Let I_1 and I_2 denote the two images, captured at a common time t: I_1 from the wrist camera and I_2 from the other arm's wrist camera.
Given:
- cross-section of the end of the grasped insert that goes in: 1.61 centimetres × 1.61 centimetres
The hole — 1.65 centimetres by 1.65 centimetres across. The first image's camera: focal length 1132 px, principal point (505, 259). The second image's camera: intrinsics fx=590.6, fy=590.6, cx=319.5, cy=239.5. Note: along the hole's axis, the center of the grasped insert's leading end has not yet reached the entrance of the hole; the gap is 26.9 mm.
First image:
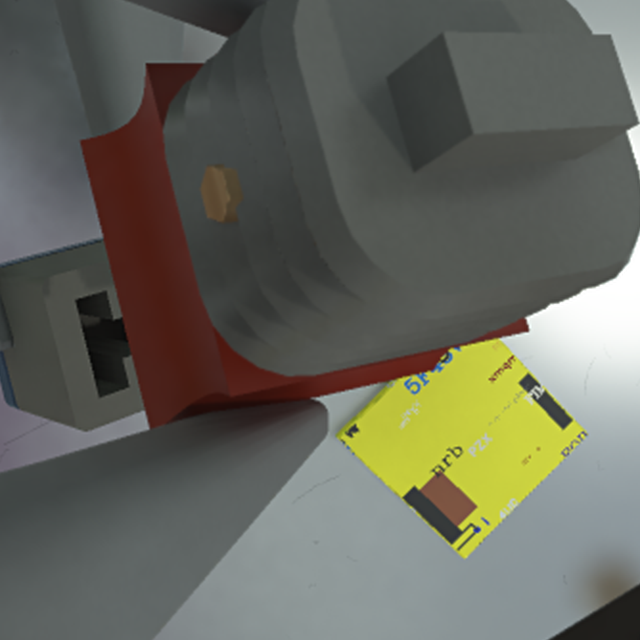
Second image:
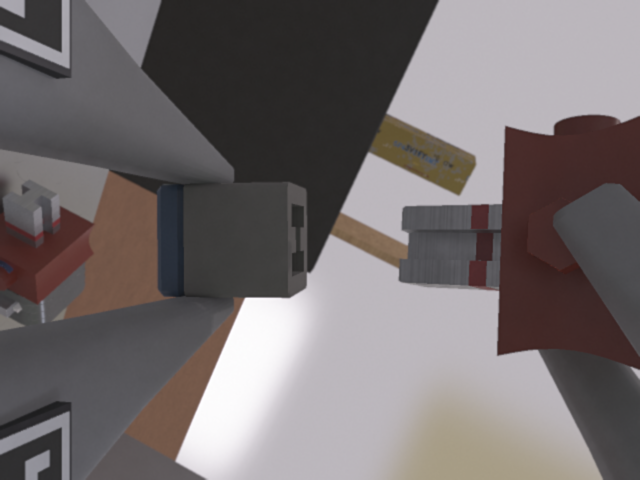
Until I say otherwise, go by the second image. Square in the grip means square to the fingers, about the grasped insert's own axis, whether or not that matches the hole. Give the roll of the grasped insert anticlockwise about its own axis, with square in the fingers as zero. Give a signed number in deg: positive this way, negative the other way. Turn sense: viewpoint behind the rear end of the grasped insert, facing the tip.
7.7

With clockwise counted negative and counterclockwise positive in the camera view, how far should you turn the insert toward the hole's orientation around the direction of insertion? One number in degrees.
+8.4°

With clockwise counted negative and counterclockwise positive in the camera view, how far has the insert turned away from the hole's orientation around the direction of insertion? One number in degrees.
-8.4°

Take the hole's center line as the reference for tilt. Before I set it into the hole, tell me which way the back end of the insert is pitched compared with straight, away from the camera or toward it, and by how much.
Toward the camera by 20.2°

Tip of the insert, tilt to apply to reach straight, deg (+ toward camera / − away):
20.2°

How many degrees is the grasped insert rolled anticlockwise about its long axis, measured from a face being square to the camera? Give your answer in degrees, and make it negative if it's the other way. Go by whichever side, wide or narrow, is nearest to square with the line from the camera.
-6.4

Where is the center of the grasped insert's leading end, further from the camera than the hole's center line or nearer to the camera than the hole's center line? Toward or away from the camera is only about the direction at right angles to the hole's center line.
nearer

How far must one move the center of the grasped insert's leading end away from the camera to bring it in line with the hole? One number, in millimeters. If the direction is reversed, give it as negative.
6.6

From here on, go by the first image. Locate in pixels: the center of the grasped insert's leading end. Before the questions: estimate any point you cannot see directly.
(199, 310)

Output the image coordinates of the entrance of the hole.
(134, 333)

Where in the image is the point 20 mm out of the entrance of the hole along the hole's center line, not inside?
(196, 345)

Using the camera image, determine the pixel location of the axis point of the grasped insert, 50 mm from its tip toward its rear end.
(378, 191)

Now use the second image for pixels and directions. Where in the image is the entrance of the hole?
(298, 239)

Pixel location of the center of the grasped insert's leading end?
(412, 248)

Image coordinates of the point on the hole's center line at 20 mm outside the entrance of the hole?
(382, 239)

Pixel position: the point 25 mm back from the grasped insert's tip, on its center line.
(531, 250)

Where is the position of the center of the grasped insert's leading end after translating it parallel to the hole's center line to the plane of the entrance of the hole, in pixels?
(293, 248)

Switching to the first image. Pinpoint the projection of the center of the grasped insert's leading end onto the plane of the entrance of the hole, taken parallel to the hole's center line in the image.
(114, 298)
